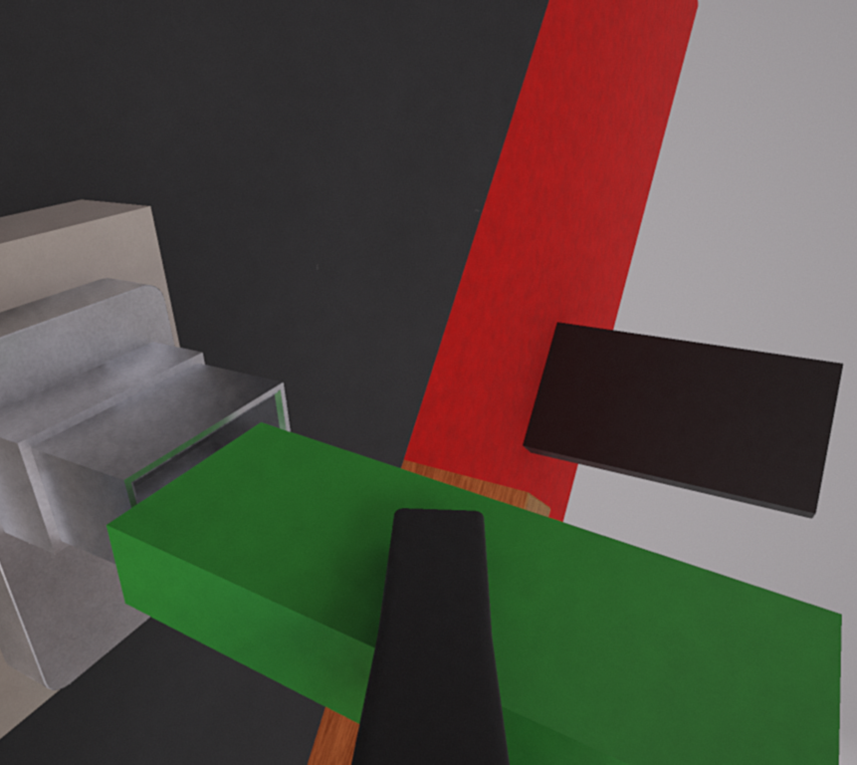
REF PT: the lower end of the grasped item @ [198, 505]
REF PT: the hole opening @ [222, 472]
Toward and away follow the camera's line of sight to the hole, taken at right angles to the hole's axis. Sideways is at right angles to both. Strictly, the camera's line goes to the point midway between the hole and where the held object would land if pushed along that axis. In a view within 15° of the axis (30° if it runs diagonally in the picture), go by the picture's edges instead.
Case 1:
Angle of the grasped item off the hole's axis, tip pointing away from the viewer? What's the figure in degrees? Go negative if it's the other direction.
-3
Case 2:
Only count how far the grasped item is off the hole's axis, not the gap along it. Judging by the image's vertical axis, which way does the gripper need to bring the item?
Up
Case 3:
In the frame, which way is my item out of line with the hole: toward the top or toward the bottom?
bottom
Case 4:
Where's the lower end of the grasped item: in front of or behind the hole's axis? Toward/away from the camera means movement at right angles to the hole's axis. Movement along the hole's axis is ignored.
In front
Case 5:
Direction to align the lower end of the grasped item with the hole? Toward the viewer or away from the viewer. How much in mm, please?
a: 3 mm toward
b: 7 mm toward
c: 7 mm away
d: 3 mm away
c
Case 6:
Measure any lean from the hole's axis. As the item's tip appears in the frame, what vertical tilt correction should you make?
Tip tilted down
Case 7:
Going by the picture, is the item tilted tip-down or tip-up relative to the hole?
tip-up
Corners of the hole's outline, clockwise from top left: [136, 484], [278, 395], [288, 463], [157, 562]
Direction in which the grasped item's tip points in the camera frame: [-0.88, -0.24, 0.40]
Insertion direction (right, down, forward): [-0.88, -0.18, 0.44]
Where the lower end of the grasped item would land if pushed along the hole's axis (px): [187, 501]
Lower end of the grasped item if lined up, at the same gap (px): [233, 475]
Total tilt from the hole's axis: 4°
